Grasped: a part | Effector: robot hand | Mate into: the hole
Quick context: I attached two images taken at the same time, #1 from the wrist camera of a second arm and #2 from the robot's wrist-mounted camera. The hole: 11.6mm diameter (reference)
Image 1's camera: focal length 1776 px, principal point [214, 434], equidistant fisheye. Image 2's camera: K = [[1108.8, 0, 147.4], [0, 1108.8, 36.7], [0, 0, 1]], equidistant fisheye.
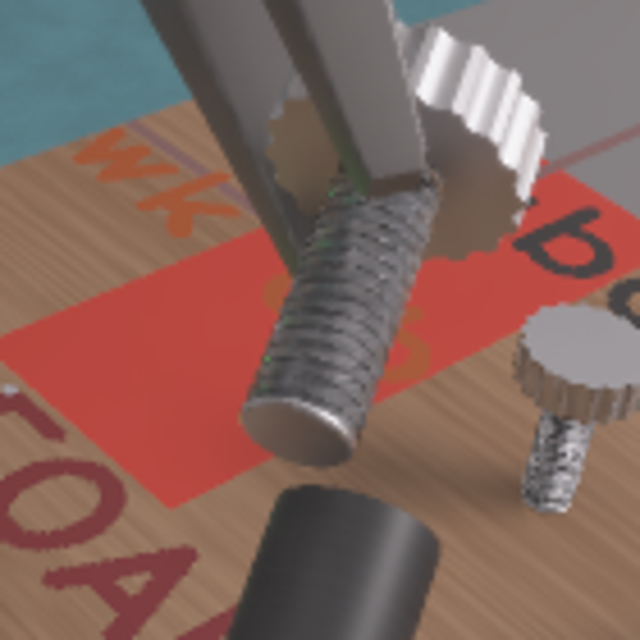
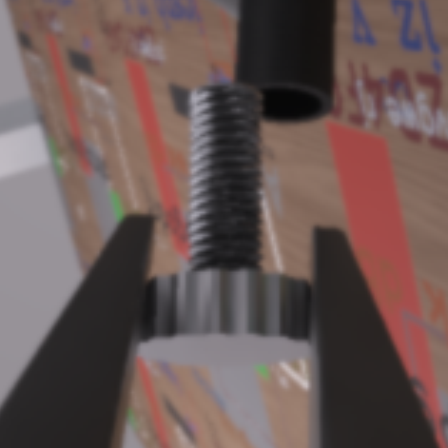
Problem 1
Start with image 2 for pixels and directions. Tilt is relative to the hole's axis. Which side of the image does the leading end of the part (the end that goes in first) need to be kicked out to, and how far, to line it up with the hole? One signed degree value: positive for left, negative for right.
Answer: -4°

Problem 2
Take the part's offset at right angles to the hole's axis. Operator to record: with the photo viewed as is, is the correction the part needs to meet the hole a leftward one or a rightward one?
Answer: Rightward

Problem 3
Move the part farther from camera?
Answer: Yes
